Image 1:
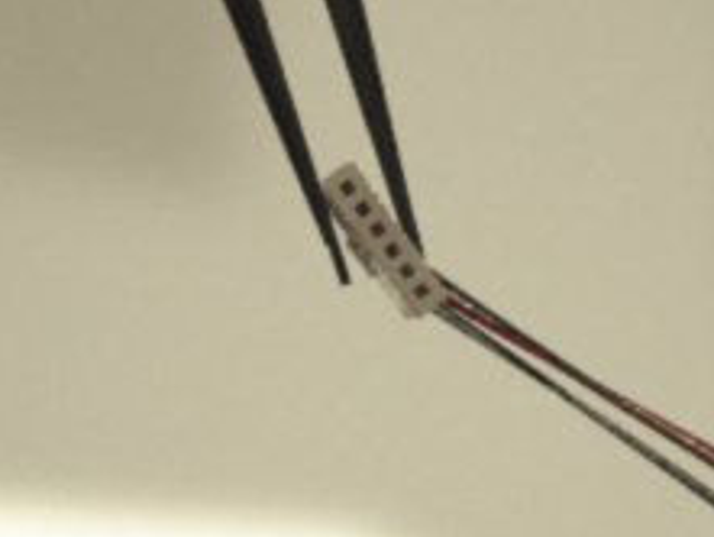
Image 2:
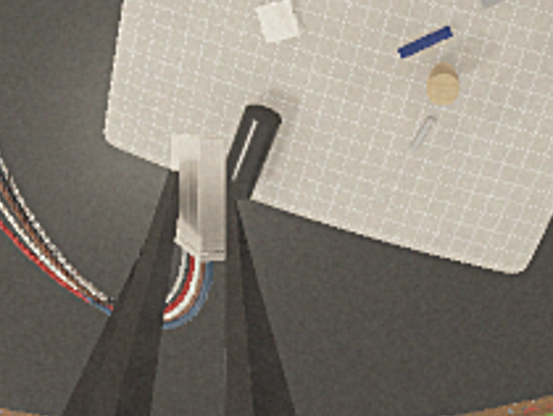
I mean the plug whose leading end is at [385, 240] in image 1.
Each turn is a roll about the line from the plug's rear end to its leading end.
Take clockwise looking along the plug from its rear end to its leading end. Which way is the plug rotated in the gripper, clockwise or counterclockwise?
Clockwise
